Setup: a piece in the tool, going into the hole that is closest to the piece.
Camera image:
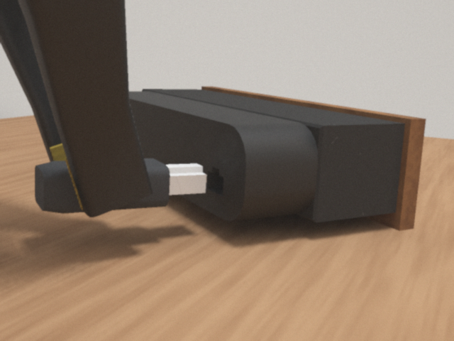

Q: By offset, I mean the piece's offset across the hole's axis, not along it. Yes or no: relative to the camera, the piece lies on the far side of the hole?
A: Yes
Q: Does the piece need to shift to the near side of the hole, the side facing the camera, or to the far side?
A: near
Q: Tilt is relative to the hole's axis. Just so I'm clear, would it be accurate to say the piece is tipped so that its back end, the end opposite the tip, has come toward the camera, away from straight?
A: No
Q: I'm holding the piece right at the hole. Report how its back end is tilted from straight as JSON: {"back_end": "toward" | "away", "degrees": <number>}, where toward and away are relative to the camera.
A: {"back_end": "away", "degrees": 2}
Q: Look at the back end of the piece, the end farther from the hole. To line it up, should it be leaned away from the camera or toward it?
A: Toward it
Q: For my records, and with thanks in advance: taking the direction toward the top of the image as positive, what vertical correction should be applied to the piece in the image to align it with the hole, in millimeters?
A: -1.6 mm
